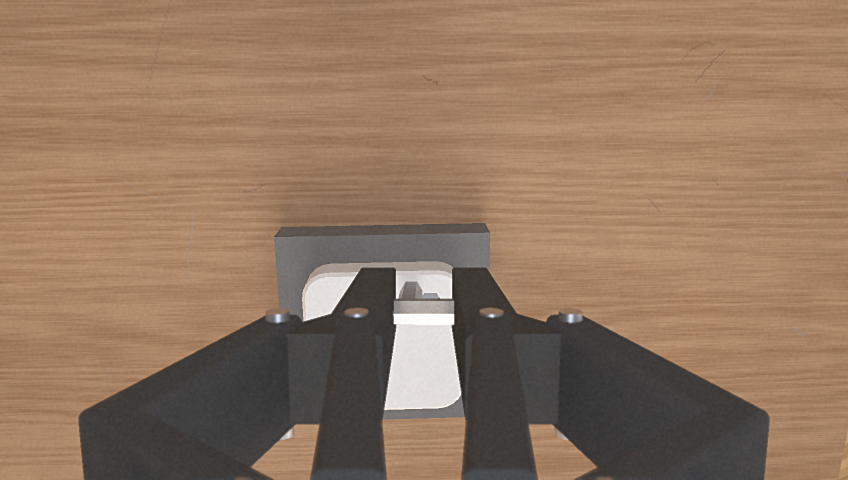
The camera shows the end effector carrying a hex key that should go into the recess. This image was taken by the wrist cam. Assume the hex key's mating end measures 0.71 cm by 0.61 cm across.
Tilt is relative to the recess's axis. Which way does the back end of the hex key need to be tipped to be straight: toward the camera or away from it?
The back end needs to be tipped away from the camera.
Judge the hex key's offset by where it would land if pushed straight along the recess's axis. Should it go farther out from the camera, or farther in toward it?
Farther out from the camera, 5.4 mm.
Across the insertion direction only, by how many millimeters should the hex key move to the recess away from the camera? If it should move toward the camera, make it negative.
+5.4 mm
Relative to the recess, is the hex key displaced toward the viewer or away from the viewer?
Toward the viewer
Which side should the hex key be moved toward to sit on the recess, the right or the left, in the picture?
right
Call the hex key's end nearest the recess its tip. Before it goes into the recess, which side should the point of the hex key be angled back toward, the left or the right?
It should be angled back toward the left.
